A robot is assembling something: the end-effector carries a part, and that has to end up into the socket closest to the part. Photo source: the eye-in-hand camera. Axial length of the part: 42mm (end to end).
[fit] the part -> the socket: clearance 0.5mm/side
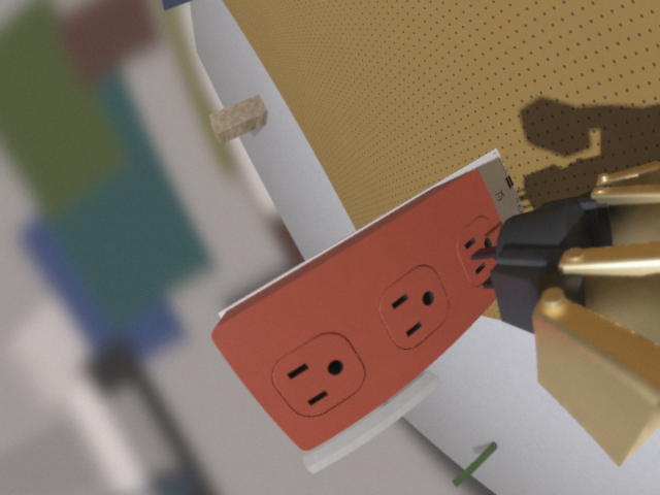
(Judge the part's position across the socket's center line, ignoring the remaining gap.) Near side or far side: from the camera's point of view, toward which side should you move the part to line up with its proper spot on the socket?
Far side
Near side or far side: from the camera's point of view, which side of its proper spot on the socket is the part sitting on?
Near side
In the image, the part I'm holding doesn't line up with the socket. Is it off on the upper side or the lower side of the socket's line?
lower
